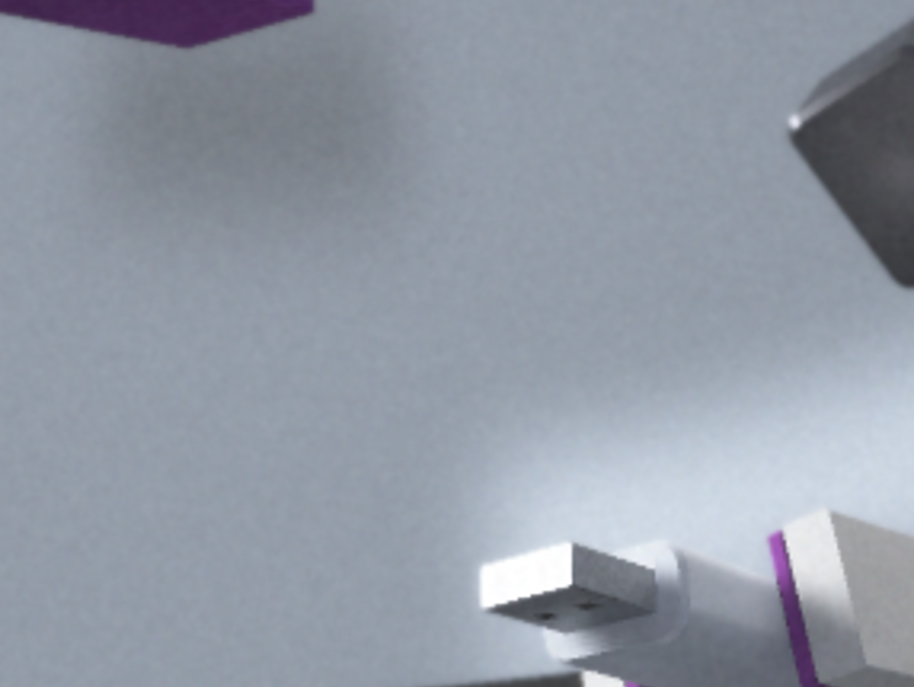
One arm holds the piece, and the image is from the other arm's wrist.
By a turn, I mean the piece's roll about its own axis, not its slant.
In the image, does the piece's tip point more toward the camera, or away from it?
Toward
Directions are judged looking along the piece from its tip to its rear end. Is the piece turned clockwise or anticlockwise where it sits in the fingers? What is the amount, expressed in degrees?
8.8 degrees clockwise
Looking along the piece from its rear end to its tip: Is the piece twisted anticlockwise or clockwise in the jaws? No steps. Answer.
Anticlockwise
